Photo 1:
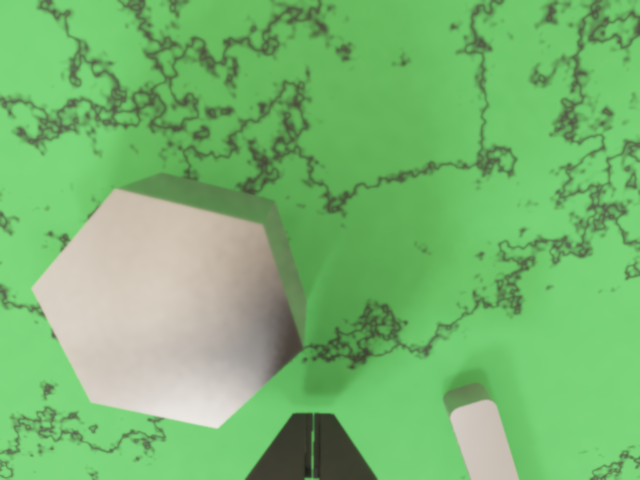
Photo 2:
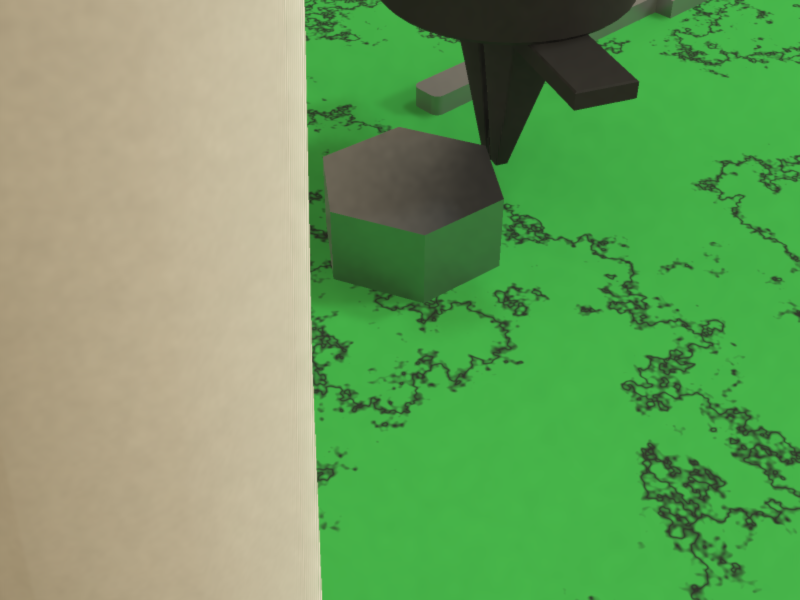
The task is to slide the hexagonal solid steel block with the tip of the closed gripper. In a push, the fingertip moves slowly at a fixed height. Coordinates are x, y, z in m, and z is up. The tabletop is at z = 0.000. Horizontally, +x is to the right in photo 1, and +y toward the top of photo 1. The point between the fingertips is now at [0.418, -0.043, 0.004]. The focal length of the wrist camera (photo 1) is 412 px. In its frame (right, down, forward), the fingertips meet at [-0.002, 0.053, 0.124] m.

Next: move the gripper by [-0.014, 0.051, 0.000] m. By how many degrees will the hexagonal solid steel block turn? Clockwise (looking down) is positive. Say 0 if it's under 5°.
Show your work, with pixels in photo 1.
The push goes from [313, 417] to [261, 258].
In photo 1, it goes mostly up.
The center of mass is at [188, 295]. Projected to the push's height, it's at [198, 282].
The push's line passes right of the center of mass.
Pushing up, right of the center of mass, turns it counterclockwise.
Answer: -24
